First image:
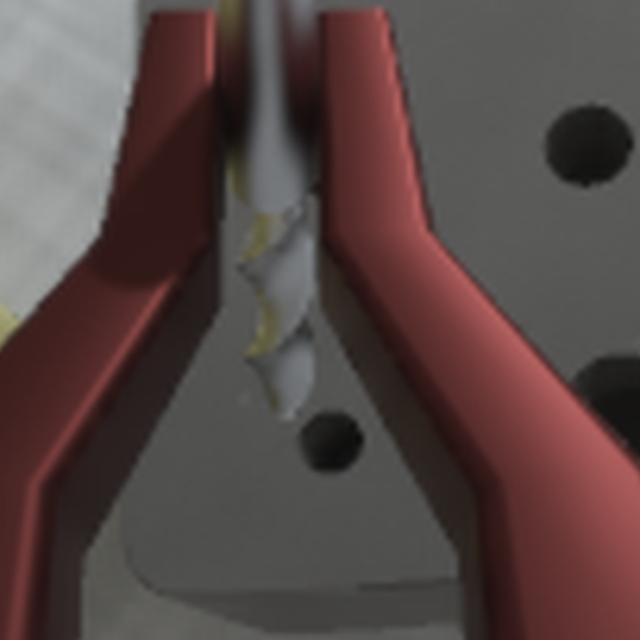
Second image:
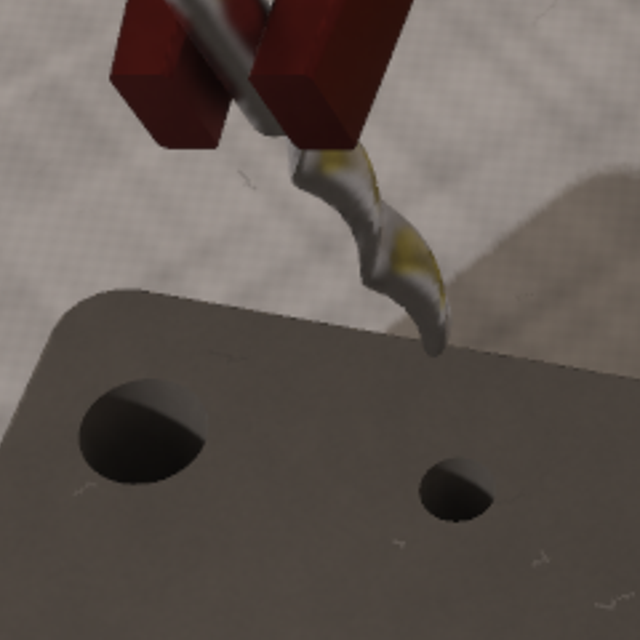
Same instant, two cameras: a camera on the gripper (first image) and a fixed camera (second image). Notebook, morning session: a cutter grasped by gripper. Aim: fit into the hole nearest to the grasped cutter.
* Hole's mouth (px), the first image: [330, 442]
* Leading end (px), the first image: [280, 390]
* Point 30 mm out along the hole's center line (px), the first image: [245, 366]
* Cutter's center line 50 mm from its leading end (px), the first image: [266, 30]
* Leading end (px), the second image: [436, 325]
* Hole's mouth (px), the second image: [457, 489]
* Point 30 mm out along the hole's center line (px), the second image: [442, 271]
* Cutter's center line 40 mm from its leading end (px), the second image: [255, 57]
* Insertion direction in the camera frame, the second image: [0.00, 0.73, 0.68]
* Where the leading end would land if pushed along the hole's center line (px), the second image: [447, 484]
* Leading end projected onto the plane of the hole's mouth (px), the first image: [339, 444]

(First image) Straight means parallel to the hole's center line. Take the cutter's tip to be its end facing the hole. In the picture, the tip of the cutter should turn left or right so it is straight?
right

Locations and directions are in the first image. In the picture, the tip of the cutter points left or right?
left

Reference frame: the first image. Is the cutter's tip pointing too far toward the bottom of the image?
Yes

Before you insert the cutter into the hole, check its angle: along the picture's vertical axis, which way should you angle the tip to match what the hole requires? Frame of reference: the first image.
Up

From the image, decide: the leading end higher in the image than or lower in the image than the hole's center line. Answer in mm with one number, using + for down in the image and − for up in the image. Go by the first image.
0

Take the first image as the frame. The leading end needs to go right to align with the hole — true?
No
